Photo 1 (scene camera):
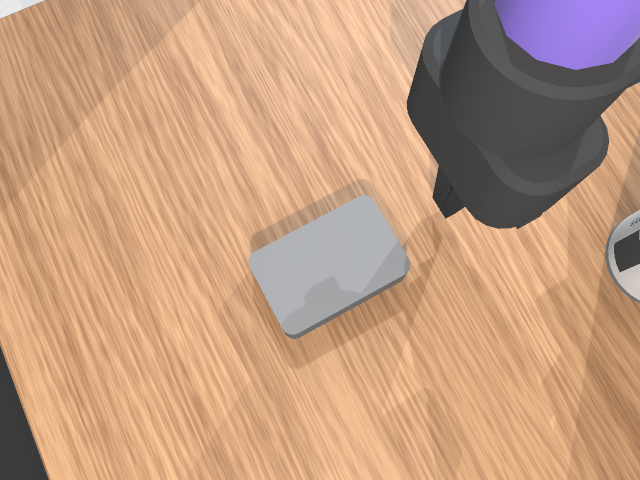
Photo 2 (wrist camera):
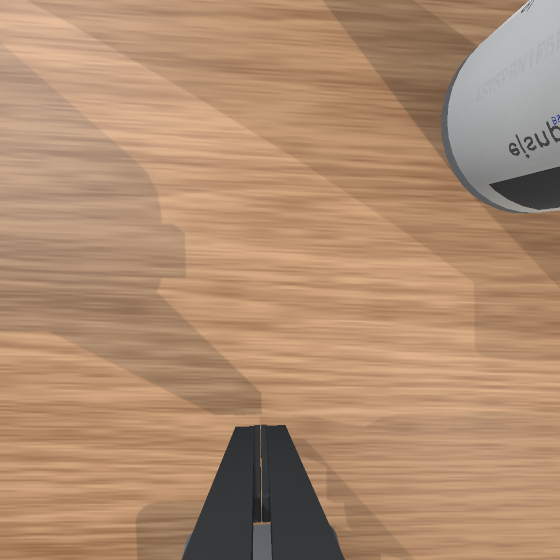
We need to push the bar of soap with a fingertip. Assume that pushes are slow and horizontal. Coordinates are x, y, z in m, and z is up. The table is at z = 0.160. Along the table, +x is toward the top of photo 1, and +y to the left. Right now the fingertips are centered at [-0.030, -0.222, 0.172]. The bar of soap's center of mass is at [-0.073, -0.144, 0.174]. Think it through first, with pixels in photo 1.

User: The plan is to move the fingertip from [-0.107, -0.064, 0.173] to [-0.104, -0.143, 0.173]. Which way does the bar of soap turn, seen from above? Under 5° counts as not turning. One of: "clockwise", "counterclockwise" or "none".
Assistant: Center of mass: [329, 267]
Path: [205, 318] to [328, 314]
Looking along the push, its line passes 0.031 m right of the center of mass.
Pushing on the right turns it counterclockwise.
Answer: counterclockwise
